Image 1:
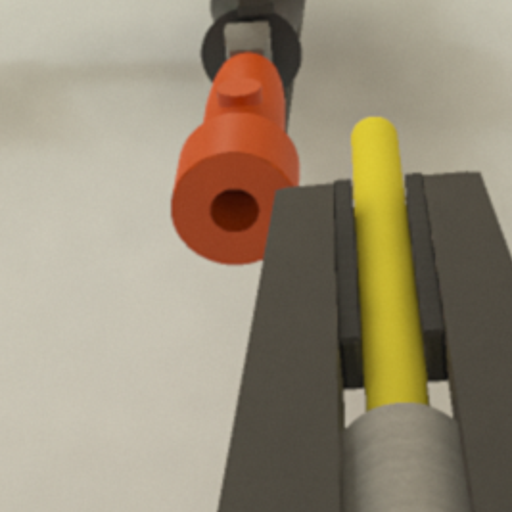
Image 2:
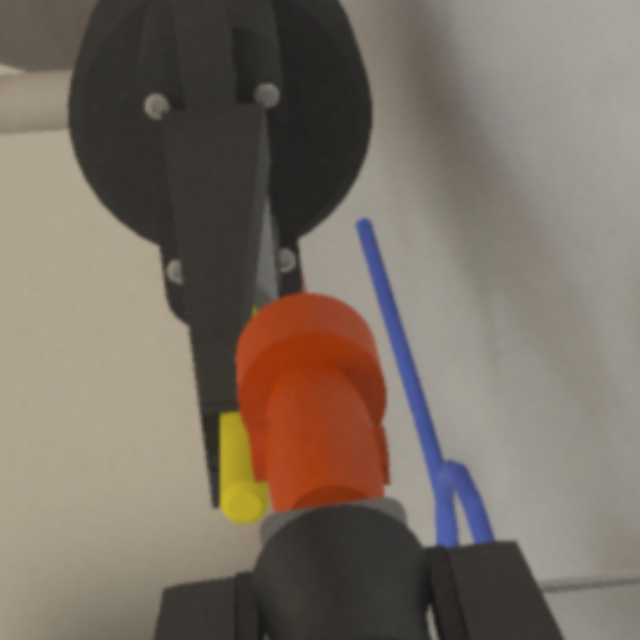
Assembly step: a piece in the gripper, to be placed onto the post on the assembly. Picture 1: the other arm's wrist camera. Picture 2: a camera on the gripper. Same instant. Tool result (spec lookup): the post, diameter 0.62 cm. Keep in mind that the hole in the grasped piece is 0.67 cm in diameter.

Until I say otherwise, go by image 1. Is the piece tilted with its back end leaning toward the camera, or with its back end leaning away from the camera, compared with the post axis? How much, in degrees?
Away, 1°

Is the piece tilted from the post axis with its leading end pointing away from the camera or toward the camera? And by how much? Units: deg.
Toward, 1°

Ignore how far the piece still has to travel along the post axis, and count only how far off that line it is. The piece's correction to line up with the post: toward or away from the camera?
Toward

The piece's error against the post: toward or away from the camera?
Away
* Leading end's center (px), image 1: (234, 210)
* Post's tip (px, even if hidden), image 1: (374, 134)
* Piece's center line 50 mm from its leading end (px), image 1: (250, 66)
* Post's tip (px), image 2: (244, 506)
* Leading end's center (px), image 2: (306, 358)
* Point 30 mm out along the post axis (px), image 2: (248, 631)
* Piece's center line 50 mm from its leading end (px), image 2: (337, 557)
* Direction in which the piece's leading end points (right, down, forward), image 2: [-0.11, -0.38, 0.92]
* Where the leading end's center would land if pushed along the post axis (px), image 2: (306, 357)
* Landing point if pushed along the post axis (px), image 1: (234, 211)

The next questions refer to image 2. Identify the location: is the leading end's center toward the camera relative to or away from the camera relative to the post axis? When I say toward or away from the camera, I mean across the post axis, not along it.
Toward

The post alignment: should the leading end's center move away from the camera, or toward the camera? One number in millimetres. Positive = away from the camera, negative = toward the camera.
20
